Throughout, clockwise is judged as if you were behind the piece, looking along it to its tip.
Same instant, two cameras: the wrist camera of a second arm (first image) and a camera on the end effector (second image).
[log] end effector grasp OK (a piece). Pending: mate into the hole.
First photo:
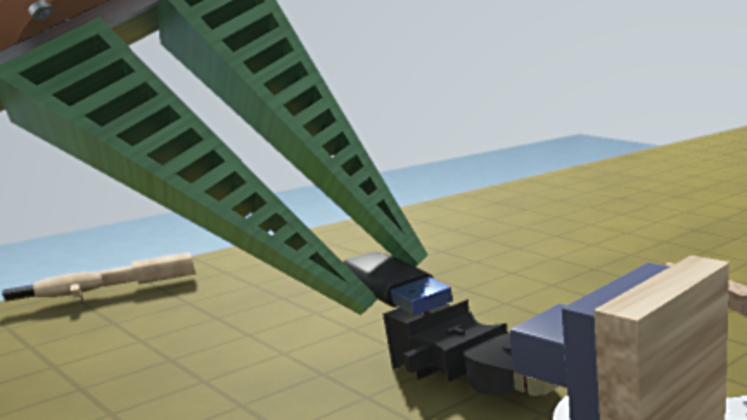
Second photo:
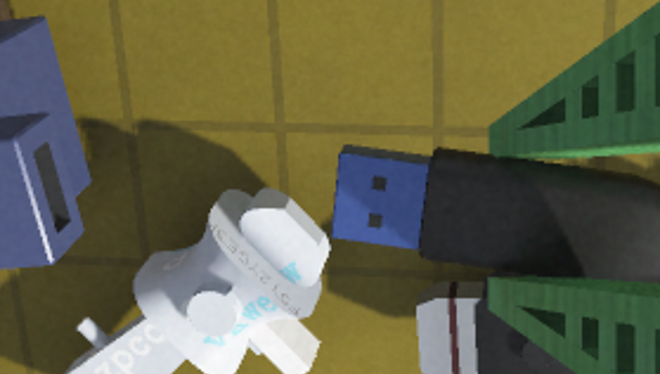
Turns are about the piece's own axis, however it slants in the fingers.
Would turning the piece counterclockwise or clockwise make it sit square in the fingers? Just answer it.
Clockwise
